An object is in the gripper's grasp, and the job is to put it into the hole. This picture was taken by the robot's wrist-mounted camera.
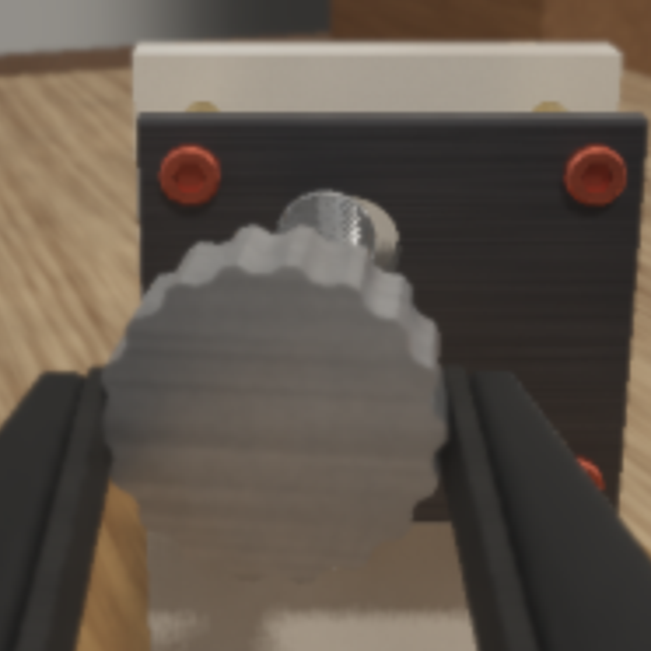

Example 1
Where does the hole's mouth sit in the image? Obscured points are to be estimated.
[345, 249]
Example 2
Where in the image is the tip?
[327, 237]
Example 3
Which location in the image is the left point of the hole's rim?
[291, 257]
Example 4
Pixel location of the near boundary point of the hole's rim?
[338, 197]
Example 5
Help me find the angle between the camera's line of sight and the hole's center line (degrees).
18°
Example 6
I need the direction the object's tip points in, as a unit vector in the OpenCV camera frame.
[0.13, -0.29, 0.95]
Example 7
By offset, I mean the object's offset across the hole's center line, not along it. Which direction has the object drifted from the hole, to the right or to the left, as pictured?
It has drifted to the left.
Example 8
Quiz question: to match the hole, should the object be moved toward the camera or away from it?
Away from it
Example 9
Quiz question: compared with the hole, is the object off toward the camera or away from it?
Toward it
